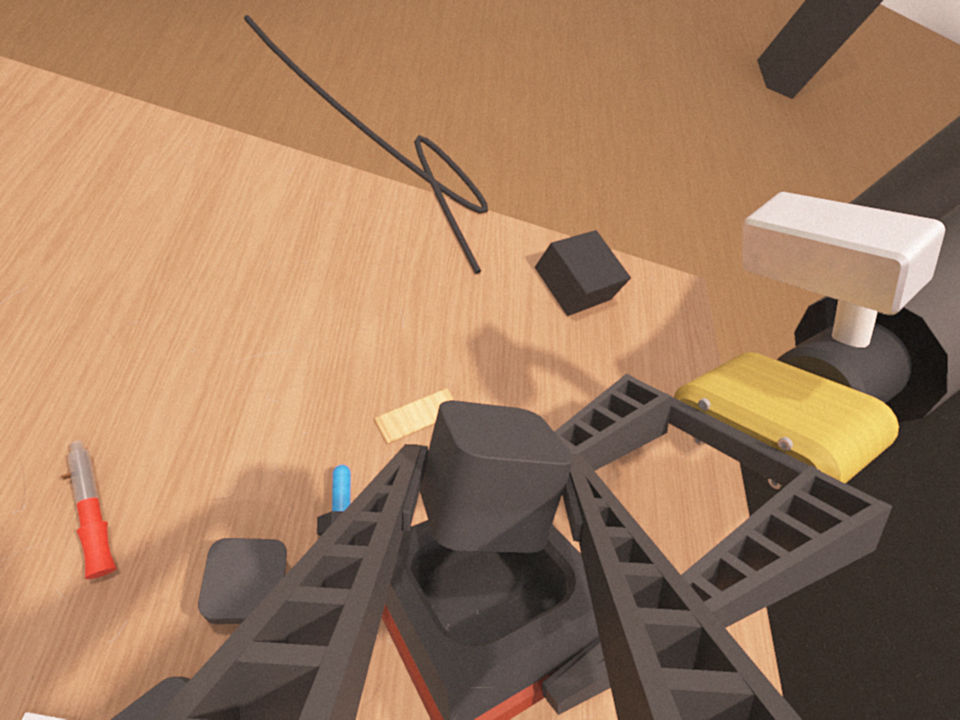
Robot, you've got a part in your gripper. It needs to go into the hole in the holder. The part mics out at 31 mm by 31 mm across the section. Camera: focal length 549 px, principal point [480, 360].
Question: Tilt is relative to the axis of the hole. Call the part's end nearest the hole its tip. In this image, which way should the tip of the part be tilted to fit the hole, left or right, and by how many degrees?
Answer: Right, 15 degrees
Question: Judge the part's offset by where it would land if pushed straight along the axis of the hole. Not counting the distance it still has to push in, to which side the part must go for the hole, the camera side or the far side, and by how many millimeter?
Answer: To the camera side, 3.5 mm.
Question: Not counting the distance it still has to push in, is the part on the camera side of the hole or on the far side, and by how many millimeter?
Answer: On the far side, 3.5 mm.
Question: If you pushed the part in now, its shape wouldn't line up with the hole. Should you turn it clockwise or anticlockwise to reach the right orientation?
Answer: Turn it anticlockwise.
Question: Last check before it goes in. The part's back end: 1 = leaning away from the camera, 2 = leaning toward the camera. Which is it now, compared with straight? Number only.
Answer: 1
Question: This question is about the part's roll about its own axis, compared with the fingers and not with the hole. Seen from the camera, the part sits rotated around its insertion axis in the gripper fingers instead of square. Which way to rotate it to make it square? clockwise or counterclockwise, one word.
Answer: clockwise
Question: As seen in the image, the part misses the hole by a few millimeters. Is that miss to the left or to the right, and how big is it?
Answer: To the left, 2.0 mm
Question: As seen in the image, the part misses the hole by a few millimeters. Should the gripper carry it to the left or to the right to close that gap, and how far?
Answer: To the right, 2.0 mm
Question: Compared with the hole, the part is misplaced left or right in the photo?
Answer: Left
